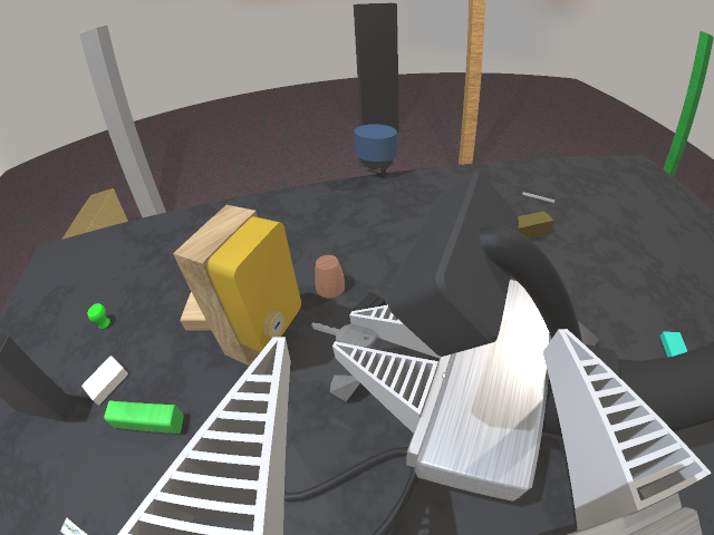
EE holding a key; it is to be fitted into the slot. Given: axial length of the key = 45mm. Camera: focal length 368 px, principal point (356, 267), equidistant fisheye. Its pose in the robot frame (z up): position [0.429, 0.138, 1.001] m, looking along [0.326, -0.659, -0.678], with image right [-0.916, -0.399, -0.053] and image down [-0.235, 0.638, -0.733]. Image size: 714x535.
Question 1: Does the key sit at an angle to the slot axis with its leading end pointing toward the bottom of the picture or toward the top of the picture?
Down

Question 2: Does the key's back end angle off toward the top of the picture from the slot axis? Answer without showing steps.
Yes

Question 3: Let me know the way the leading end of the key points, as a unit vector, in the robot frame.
[1.00, 0.01, -0.05]

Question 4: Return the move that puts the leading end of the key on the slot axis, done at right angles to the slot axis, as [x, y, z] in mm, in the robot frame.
[0.0, 10.1, 0.1]

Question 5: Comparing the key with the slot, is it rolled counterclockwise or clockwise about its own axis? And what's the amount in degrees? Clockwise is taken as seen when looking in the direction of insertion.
Unclear from this view: somewhere between 32° clockwise and 26° counterclockwise. I'd look again from closer, or from another side.

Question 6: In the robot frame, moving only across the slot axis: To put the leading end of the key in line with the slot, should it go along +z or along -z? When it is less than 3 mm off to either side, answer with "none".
none

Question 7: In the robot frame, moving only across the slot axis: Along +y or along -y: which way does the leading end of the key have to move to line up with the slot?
+y

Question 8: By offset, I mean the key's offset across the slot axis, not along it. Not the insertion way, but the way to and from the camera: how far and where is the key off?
5.5 mm too far from the camera

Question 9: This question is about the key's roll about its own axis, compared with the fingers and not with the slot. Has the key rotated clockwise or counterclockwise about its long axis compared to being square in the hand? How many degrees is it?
Unclear from this view: probably between 27° clockwise and 32° counterclockwise. I'd look again from closer, or from another side.

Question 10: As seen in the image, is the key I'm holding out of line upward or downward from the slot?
upward
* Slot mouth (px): (277, 325)
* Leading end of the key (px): (312, 324)

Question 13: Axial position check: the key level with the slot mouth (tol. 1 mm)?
No
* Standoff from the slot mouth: 22.6 mm
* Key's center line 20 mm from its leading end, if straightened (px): (338, 333)
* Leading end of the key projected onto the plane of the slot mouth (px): (284, 315)
